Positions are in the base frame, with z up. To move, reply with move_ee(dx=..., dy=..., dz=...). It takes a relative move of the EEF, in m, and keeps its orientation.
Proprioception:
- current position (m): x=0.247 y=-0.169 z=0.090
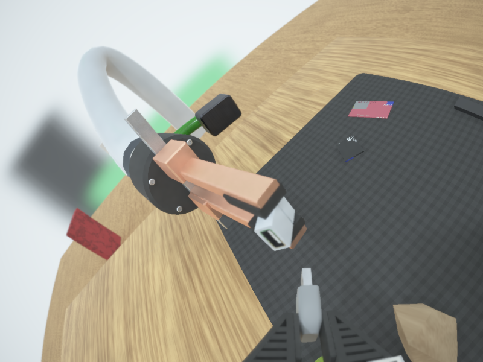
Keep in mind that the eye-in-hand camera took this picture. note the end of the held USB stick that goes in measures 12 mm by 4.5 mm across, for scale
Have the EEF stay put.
move_ee(dx=0.000, dy=0.000, dz=0.000)
